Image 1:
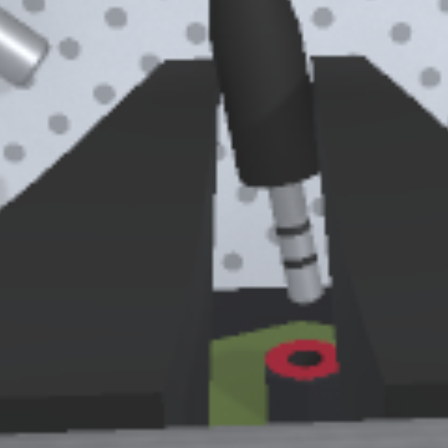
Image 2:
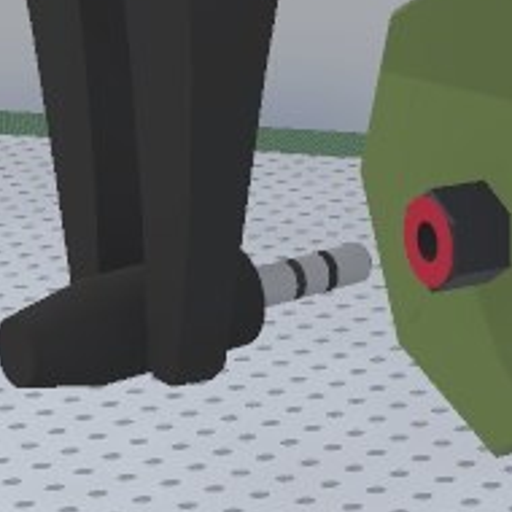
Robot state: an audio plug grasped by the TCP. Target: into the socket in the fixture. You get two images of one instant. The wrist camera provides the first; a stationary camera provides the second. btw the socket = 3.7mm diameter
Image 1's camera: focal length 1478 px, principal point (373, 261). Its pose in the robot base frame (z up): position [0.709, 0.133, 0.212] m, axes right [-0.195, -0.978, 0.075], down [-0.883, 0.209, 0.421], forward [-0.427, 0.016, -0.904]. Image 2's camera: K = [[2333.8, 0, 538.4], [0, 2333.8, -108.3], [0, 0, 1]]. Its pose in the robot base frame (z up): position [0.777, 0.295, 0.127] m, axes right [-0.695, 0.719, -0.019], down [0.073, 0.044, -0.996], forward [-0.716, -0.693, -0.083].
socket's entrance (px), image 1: (305, 358)
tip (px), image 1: (307, 298)
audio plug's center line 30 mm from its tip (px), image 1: (250, 12)
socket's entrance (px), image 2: (427, 241)
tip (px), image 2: (363, 260)
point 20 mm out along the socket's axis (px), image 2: (227, 276)
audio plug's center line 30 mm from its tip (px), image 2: (70, 337)
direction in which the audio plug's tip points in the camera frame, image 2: [0.72, -0.10, 0.68]
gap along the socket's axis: 6.5 mm
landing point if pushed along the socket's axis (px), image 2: (426, 249)
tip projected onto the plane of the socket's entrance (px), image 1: (308, 355)

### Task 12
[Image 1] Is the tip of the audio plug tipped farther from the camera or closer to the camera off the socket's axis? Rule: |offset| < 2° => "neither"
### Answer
neither

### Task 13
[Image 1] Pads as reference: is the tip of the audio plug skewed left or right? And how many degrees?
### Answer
right, 9.1°

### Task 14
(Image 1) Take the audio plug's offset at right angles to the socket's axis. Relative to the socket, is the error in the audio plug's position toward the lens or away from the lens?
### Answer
Away from the lens

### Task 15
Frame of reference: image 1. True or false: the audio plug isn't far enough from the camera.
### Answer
False

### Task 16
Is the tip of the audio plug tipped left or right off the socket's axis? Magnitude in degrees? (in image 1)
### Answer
right, 9.1°

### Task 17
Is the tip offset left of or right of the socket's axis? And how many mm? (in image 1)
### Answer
right, 0.3 mm

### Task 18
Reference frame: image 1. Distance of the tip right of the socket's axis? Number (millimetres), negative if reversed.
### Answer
0.3
